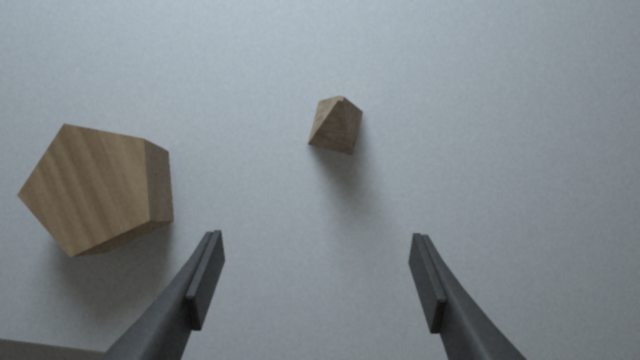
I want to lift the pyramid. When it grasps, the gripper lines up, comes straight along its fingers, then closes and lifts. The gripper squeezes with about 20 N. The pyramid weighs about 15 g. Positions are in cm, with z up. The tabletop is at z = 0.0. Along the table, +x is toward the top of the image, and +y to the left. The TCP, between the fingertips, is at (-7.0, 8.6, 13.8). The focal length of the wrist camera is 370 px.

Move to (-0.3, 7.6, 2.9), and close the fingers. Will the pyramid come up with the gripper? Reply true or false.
true

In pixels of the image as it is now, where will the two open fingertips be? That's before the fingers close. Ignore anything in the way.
(286, 130) and (381, 132)

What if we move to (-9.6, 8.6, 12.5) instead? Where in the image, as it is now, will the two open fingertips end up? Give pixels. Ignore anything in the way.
(230, 316) and (403, 319)

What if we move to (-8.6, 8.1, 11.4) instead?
(252, 282) and (409, 284)

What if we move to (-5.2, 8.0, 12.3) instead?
(252, 195) and (414, 197)

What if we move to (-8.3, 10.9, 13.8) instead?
(153, 287) and (342, 289)
